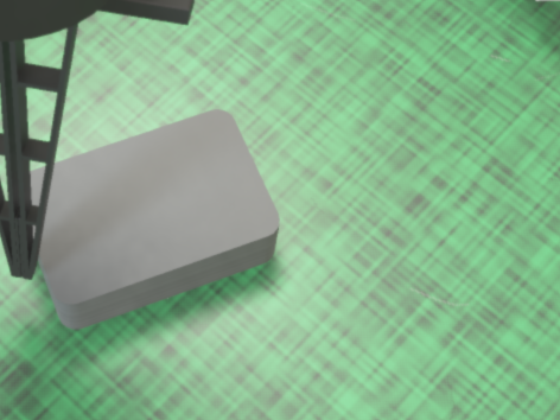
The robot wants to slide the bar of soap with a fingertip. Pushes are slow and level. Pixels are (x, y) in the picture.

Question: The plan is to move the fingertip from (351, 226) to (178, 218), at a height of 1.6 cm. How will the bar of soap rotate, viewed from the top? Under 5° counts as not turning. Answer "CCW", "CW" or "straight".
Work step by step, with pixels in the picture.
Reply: In the picture, it goes mostly left.
The center of mass is at (147, 217).
The push's line passes through the center of mass.
Pushing left, through the center of mass, slides it with almost no turn.
Answer: straight
